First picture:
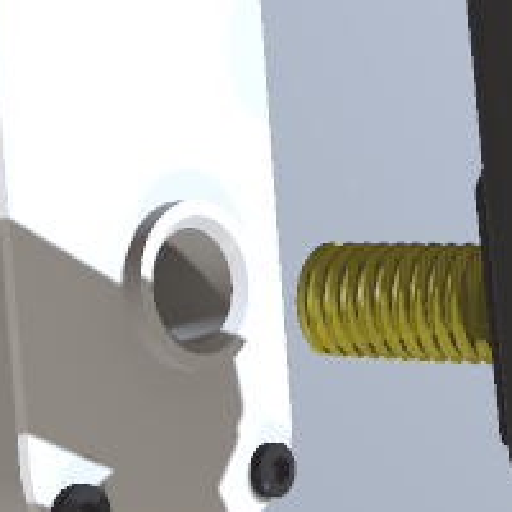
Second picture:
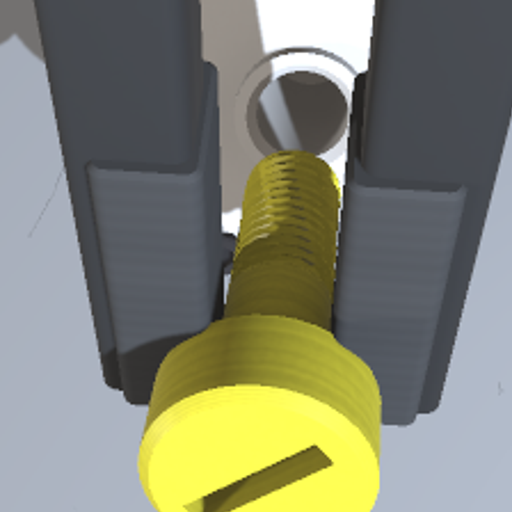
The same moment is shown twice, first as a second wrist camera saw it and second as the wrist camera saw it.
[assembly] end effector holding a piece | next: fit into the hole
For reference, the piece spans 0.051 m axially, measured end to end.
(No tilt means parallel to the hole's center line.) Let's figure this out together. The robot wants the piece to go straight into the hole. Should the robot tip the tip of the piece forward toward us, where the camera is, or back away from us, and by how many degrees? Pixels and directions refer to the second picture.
Back away from us, 6.4 degrees.
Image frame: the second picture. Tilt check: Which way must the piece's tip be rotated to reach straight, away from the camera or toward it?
The tip must be rotated 6.4° away from the camera.
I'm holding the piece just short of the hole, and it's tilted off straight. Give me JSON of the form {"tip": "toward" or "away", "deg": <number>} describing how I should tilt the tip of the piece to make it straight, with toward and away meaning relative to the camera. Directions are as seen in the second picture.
{"tip": "away", "deg": 6.4}
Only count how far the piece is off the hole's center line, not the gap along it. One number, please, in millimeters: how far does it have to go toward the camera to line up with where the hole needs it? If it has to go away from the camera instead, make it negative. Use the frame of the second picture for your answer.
+3.4 mm
